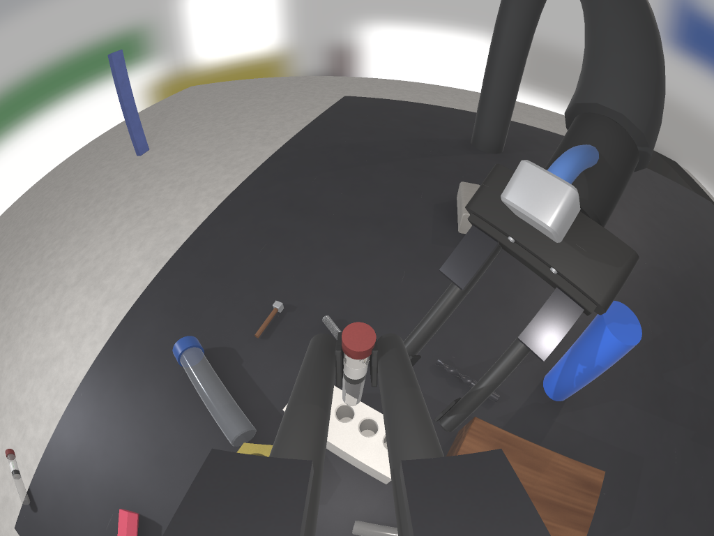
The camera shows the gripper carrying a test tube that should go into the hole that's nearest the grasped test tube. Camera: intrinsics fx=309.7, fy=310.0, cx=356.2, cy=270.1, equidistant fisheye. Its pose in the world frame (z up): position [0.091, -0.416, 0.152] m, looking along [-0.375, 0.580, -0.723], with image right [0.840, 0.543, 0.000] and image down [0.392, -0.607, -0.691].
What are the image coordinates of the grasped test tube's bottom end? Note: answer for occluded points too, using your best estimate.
[351, 397]
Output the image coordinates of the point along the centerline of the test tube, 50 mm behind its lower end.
[356, 358]
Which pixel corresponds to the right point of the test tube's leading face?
[360, 397]
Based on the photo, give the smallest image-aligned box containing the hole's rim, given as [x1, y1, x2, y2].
[335, 404, 354, 421]
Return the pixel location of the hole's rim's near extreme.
[345, 421]
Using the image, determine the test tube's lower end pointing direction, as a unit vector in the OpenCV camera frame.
[-0.05, 0.68, 0.73]
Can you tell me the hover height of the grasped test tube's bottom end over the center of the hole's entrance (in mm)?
31.2 mm
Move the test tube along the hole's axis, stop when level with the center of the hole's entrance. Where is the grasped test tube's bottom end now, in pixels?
[352, 413]
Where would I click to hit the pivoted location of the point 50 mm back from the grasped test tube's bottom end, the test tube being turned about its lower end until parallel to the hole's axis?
[350, 357]
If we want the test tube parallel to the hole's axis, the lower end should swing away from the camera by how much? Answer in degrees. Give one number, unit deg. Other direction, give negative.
-1
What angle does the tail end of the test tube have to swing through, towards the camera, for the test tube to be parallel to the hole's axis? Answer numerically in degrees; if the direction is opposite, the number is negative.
-1
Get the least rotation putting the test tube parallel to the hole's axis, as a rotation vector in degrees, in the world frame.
[1, -3, 0]
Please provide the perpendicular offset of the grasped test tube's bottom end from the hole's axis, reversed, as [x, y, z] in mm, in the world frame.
[-4.1, -2.2, 0.0]
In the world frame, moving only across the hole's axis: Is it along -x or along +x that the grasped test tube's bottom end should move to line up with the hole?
-x
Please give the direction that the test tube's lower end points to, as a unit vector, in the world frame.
[-0.05, -0.02, -1.00]
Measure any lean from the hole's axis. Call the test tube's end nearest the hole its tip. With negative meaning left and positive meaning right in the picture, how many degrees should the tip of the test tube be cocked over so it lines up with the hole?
3°
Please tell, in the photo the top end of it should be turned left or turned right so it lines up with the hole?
left
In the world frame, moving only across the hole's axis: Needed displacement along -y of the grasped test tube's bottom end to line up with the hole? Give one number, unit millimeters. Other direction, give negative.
2.2
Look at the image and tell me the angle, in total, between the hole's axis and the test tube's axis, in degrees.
3°
